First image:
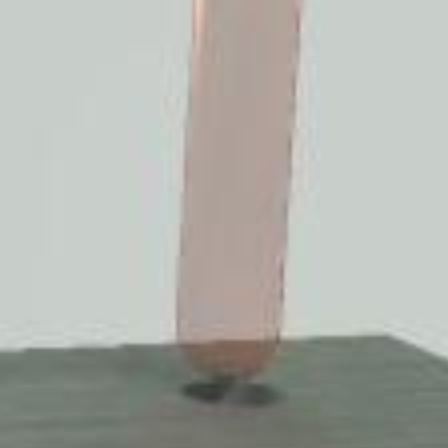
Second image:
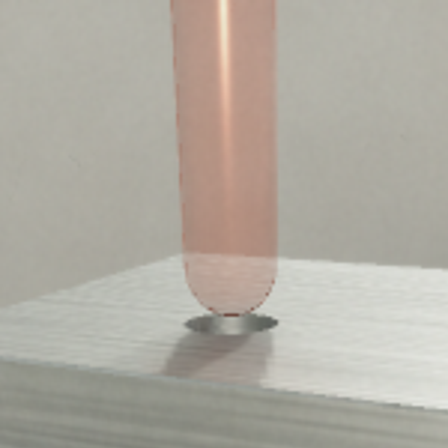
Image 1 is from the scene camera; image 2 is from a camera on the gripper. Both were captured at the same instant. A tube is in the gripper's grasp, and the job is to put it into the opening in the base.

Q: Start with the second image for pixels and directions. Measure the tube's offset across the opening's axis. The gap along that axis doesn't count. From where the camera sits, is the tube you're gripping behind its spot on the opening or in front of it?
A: In front

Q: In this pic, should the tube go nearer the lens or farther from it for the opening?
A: Farther

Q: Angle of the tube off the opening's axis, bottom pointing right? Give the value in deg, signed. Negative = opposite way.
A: 0
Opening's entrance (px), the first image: (235,393)
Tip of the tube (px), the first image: (224,379)
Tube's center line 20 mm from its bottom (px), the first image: (236,190)
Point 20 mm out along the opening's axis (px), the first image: (247,204)
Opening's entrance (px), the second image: (231,323)
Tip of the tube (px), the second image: (231,315)
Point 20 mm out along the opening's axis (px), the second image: (224,133)
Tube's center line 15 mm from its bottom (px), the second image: (227,173)
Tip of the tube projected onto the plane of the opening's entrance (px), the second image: (232,325)
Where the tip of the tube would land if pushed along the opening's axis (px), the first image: (224,391)
